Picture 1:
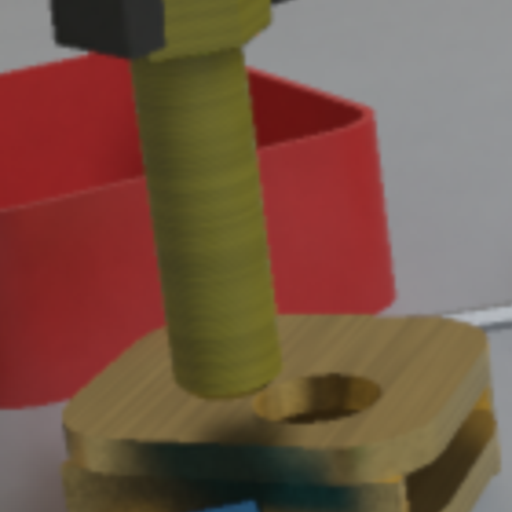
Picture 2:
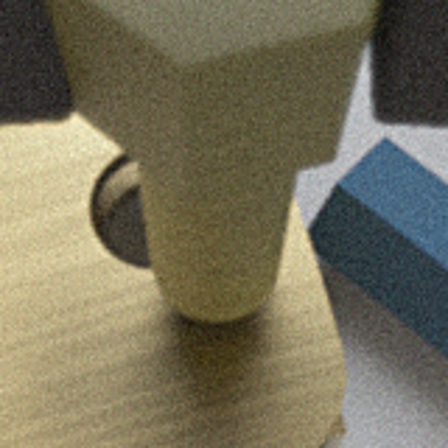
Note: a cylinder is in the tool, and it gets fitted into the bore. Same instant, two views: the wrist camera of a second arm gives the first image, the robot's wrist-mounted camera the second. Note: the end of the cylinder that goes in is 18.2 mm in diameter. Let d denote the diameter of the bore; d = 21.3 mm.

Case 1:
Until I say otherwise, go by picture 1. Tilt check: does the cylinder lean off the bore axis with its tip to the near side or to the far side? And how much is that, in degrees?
Far side, 2 degrees
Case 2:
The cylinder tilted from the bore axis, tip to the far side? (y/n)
Yes
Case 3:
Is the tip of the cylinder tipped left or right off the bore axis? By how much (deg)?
Left, 1 degree
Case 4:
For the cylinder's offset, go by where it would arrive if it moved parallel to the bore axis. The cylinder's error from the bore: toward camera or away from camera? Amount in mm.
Away from camera, 0.6 mm.
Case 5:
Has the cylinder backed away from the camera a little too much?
Yes
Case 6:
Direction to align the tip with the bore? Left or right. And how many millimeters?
Right, 14.0 mm
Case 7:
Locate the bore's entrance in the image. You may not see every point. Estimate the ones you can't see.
(317,398)
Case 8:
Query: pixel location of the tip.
(229,382)
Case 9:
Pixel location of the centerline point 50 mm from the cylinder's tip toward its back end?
(191,92)
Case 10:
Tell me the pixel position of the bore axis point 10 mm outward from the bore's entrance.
(309,341)
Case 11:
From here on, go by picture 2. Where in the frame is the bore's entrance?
(159,204)
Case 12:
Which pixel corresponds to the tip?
(216,265)
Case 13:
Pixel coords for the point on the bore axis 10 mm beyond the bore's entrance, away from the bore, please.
(155,180)
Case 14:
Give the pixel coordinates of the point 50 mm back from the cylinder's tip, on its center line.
(219,112)
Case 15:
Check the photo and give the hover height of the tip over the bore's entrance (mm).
4.4 mm
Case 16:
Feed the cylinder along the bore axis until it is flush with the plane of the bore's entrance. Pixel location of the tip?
(216,273)
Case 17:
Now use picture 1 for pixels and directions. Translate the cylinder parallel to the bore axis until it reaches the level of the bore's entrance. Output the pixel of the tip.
(232,407)
